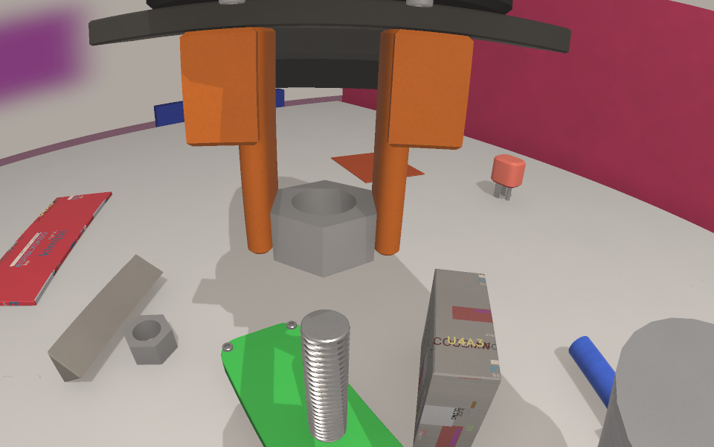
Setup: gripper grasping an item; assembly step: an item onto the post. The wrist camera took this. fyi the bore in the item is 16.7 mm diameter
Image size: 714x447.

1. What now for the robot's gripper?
It's lined up and straight, so guide it straight on.
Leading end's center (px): (324, 246)
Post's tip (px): (324, 324)
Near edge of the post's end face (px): (325, 340)
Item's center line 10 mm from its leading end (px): (324, 213)
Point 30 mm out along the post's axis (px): (324, 240)
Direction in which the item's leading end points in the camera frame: [-0.04, 0.89, 0.45]
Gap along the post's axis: 28.2 mm
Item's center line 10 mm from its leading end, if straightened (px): (324, 213)
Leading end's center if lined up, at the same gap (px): (324, 246)
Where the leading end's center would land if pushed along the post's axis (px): (325, 324)
